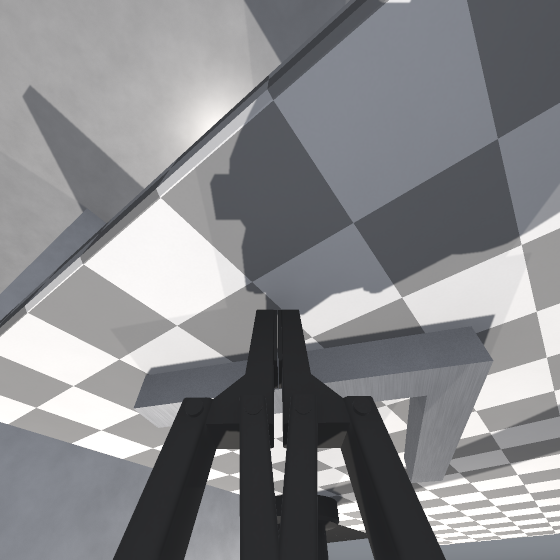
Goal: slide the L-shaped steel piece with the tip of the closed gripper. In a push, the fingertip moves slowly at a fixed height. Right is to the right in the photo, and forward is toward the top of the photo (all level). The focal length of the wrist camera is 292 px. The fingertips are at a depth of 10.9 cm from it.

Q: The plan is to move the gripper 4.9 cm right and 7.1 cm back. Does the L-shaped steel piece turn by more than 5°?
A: No.
